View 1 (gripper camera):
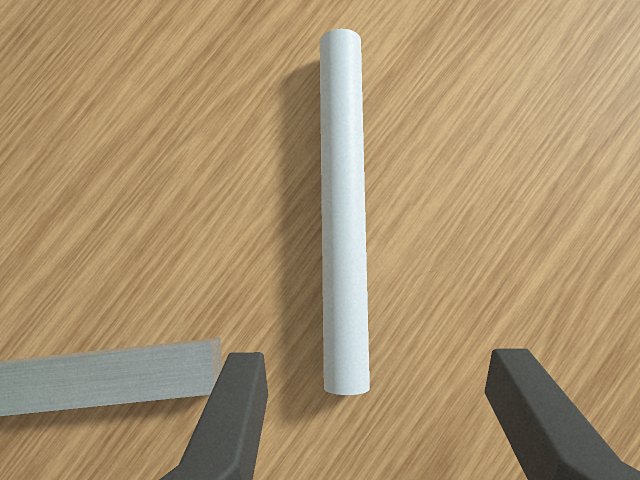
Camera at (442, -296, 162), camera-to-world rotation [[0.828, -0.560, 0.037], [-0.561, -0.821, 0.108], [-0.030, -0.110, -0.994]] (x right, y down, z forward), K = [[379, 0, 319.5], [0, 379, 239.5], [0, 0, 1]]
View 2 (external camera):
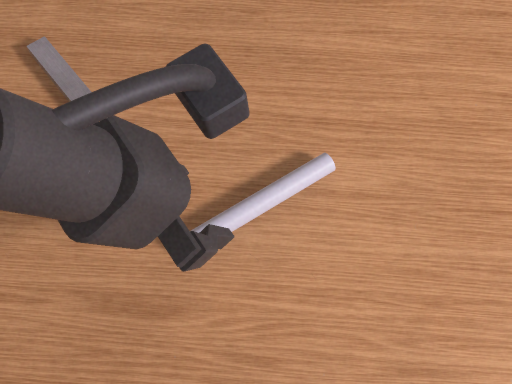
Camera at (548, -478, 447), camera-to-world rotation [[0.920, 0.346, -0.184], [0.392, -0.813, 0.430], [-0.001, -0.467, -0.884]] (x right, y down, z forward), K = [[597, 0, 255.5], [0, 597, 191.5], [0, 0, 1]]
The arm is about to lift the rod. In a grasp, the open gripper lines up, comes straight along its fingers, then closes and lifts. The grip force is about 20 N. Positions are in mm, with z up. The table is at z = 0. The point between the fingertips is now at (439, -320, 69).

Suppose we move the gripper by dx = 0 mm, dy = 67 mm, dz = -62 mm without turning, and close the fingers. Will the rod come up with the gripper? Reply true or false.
false

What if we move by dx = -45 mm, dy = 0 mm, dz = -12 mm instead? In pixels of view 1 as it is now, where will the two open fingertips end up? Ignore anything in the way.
(130, 463) and (328, 461)

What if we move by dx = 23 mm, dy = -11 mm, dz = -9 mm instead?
(370, 352) and (574, 349)
